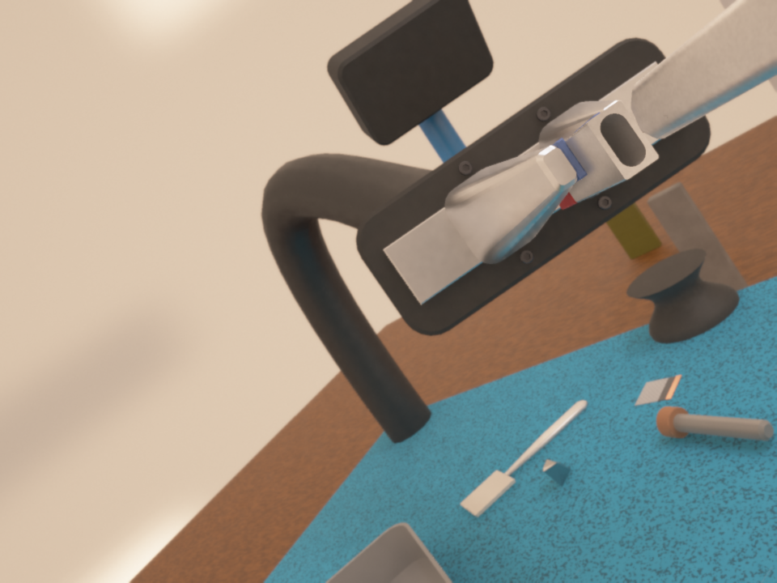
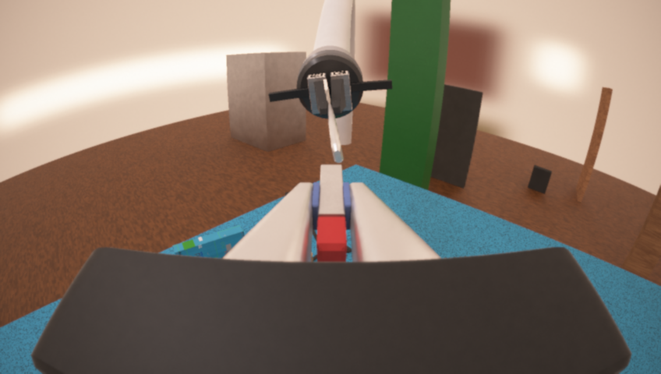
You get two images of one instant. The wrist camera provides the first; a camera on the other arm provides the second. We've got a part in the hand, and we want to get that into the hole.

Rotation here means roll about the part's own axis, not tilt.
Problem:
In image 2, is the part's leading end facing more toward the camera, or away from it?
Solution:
Toward
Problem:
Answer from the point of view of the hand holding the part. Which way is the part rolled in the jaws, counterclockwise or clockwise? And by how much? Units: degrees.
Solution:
5° clockwise
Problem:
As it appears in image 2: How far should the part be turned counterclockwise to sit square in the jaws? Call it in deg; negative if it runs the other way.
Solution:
-5
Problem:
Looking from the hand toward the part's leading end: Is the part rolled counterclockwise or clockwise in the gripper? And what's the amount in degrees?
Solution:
5° clockwise
